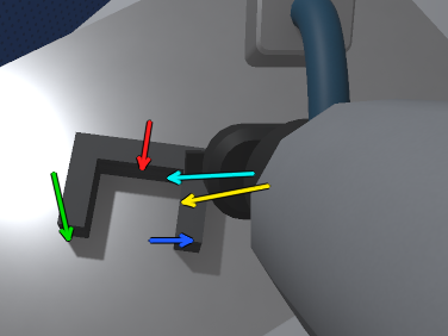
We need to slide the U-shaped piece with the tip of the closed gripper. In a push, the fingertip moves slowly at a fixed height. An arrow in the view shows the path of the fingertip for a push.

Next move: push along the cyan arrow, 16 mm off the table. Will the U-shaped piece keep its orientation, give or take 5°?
Yes.
